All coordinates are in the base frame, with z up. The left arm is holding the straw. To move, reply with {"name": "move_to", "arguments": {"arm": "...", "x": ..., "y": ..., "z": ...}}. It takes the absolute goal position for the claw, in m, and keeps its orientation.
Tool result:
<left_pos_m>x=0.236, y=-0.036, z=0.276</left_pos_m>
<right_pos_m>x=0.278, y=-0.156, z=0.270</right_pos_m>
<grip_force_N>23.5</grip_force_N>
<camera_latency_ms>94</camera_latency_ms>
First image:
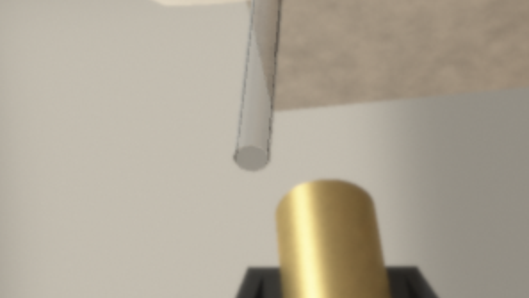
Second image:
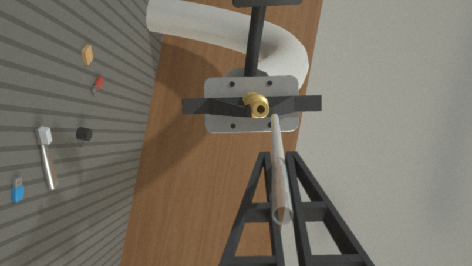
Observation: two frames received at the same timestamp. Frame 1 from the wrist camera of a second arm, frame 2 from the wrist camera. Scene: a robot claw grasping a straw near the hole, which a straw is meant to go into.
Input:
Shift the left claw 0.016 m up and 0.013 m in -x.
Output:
{"name": "move_to", "arguments": {"arm": "left", "x": 0.223, "y": -0.036, "z": 0.292}}

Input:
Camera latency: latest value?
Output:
94 ms
